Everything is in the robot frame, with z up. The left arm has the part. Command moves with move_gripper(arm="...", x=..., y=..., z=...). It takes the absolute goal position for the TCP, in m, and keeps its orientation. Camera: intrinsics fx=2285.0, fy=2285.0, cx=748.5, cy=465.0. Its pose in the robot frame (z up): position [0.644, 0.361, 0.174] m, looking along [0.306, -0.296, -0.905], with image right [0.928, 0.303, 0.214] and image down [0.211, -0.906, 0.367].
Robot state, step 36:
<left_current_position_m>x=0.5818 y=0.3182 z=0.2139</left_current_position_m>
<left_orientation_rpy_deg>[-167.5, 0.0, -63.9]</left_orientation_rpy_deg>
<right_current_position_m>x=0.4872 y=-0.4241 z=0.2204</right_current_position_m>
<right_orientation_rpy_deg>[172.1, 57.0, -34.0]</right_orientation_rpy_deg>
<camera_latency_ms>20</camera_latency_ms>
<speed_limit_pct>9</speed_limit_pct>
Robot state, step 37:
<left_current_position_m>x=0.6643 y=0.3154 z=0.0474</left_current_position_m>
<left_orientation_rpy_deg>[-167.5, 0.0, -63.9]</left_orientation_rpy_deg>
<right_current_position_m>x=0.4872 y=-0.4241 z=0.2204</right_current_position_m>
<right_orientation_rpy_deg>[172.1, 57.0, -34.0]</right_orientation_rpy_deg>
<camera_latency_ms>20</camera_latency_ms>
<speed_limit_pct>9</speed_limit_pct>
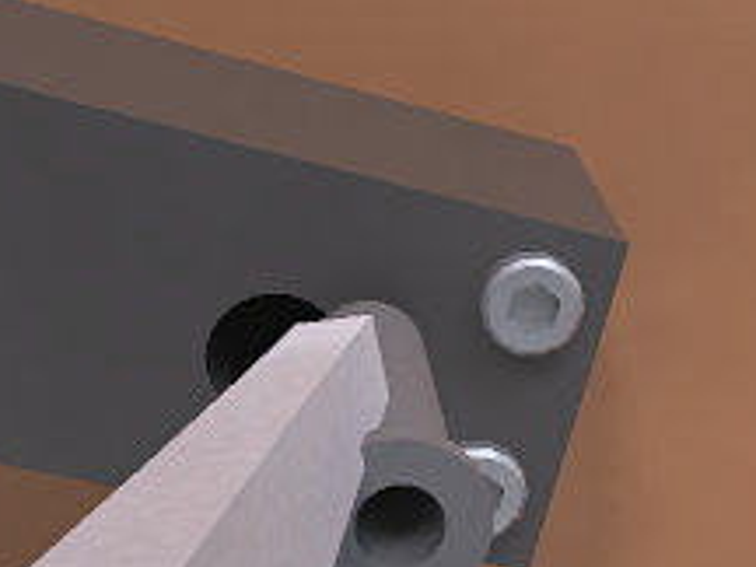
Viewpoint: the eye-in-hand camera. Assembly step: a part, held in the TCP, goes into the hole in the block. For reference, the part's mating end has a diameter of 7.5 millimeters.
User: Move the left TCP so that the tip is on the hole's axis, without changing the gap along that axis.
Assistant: move_gripper(arm="left", x=0.6590, y=0.3127, z=0.0474)
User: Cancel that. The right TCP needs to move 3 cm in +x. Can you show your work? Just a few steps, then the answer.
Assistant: Now at x=0.4872 y=-0.4241 z=0.2204
Move by x=0.0300 y=0.0000 z=0.0000
x: 0.4872 + 0.0300 = 0.5172
y: -0.4241 + 0.0000 = -0.4241
z: 0.2204 + 0.0000 = 0.2204
Answer: move_gripper(arm="right", x=0.5172, y=-0.4241, z=0.2204)
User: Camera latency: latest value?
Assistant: 20 ms
